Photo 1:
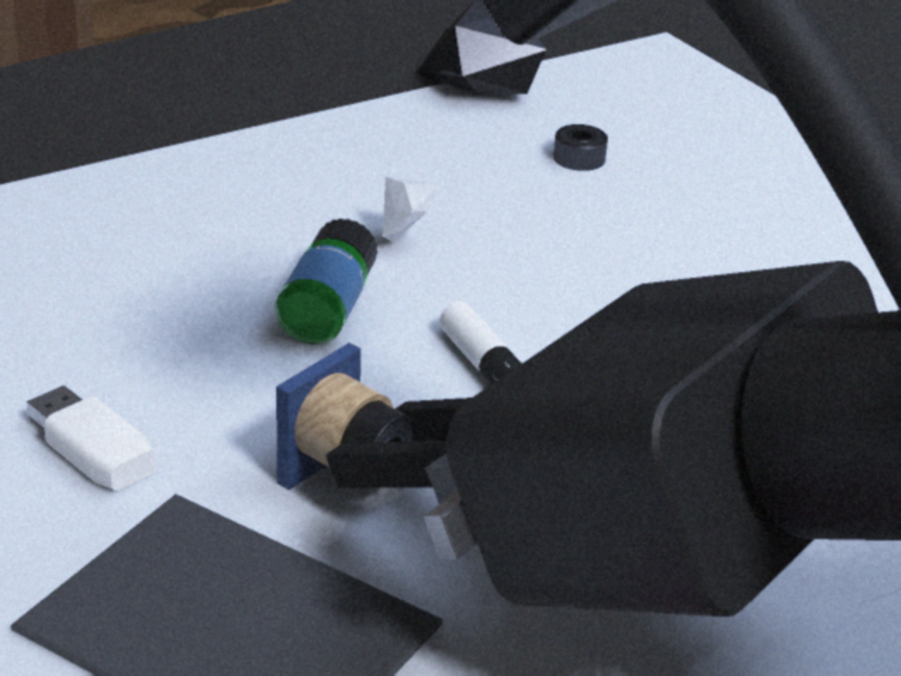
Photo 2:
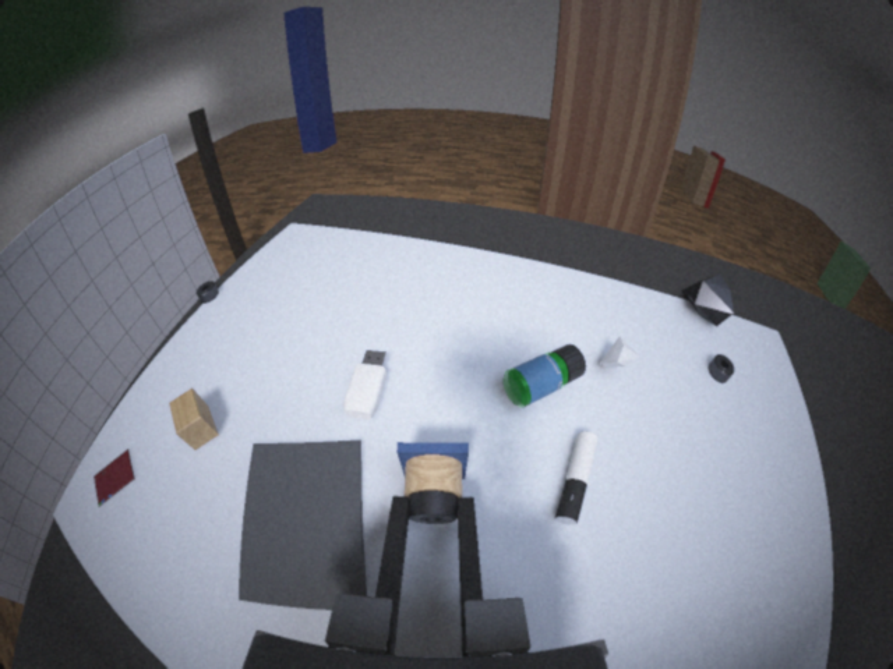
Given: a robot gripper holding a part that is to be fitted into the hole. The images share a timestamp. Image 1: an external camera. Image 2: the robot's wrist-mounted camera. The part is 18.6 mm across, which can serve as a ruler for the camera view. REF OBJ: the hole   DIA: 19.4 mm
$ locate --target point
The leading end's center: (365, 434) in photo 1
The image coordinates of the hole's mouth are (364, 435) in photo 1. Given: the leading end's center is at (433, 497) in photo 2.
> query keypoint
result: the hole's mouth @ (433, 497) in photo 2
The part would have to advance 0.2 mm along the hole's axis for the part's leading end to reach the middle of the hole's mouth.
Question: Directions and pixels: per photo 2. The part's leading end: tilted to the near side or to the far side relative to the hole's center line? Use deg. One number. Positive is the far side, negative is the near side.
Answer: 0
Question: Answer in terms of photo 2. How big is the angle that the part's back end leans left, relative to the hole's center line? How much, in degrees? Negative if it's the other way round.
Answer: 0
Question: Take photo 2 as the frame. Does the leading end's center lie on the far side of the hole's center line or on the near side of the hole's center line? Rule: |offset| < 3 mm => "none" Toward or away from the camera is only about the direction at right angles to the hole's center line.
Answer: none
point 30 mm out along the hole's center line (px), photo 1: (456, 486)
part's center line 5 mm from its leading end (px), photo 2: (433, 509)
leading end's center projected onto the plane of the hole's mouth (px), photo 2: (433, 497)
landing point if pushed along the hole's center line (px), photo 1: (364, 434)
